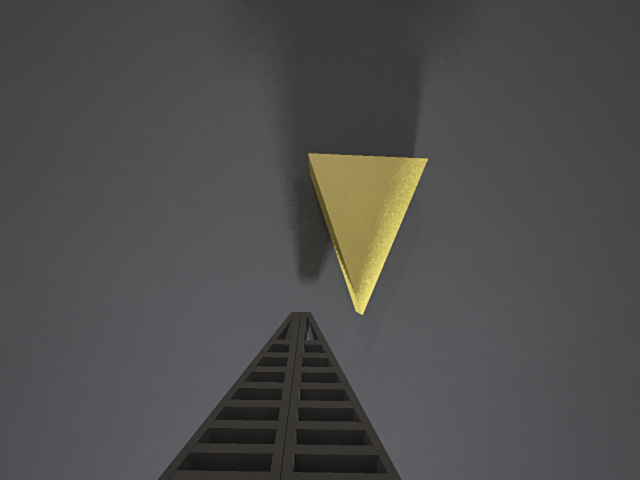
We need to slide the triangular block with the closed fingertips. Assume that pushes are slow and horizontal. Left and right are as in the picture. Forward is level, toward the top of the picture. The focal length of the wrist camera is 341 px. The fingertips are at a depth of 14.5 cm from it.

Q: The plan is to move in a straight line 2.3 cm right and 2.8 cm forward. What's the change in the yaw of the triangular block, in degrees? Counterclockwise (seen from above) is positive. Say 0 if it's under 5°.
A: 20

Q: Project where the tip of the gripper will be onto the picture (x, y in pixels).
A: [355, 255]

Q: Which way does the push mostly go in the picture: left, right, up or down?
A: up

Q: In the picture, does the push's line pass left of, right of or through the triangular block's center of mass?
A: Right of it
